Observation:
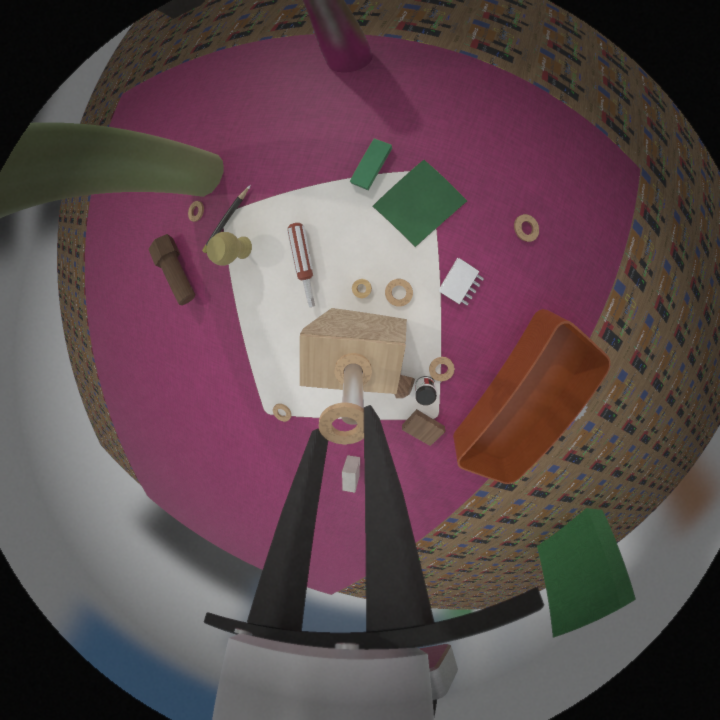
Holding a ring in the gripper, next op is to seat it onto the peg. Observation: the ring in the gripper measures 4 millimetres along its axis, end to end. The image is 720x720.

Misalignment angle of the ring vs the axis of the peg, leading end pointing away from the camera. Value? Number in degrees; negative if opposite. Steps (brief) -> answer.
If it were straight, the ring would be seen about 39° from end-on
It's seen about 43° from end-on
Its back end leans 43 - 39 = 4° further from the camera, so its leading end points nearer to the camera
Answer: -4
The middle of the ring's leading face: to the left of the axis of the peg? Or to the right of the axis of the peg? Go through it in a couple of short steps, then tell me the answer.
Leading end at [344, 421], peg at [352, 415]
Gap along the axis ≈ 6.1 mm
Pushed straight on, it lands at [344, 415]
Its miss has a component of 7.8 px to the left
Scale that way ≈ 1.65 px/mm
Offset = 7.8 / 1.65 = 4.7 mm
Answer: left
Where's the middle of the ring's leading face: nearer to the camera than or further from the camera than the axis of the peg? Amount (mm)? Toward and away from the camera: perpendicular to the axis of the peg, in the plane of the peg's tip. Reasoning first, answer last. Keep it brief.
Leading end at [344, 421], peg at [352, 415]
Gap along the axis ≈ 6.1 mm
Pushed straight on, it lands at [344, 415]
Its miss has a component of 0.4 px further from the camera
Scale that way ≈ 1.3 px/mm
Offset = 0.4 / 1.3 = 0.3 mm
Answer: further, 0.3 mm
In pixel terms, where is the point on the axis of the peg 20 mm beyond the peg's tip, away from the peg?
[352, 437]
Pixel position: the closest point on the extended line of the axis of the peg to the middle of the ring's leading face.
[352, 421]
